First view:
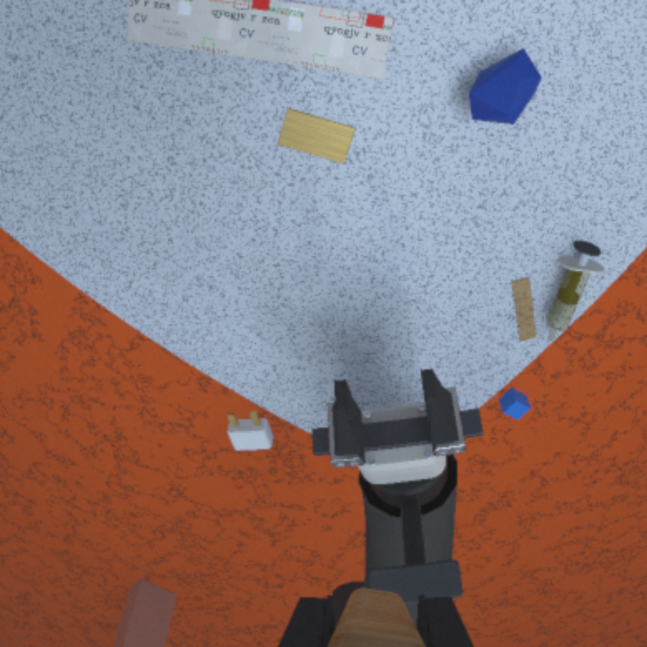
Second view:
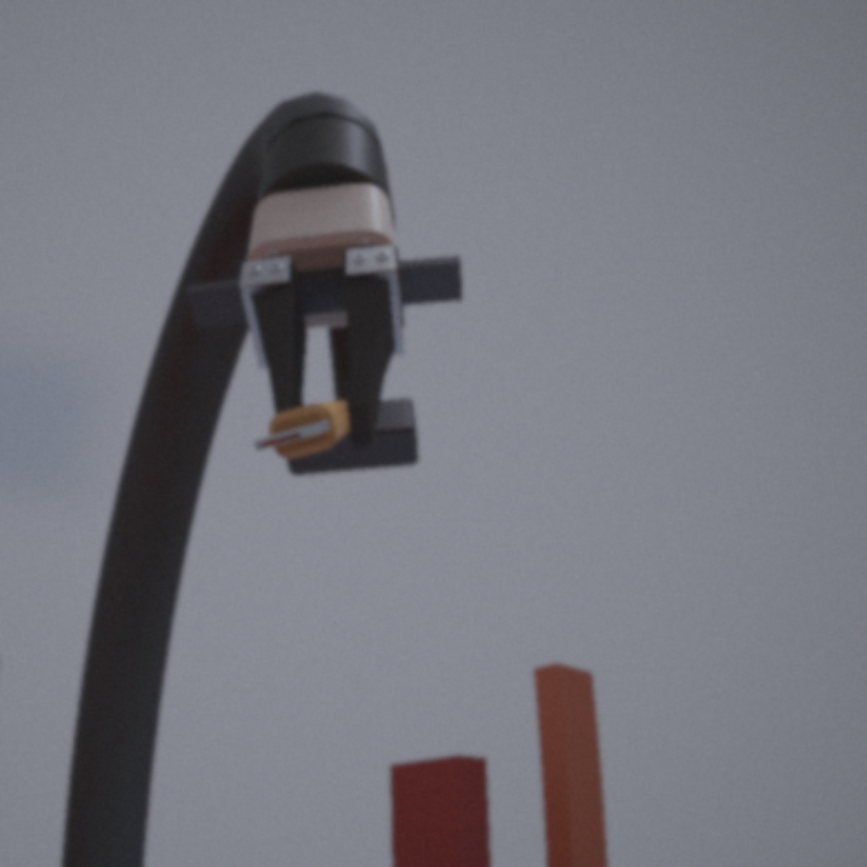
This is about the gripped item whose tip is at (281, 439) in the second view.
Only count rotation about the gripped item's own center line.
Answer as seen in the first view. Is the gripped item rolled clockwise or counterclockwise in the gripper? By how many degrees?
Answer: 10° clockwise
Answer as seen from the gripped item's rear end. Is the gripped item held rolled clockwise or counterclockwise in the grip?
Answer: clockwise
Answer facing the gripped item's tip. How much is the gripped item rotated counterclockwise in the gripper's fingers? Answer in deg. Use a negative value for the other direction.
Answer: 10
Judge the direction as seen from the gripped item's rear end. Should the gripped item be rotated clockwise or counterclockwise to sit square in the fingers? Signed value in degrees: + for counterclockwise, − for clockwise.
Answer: 10
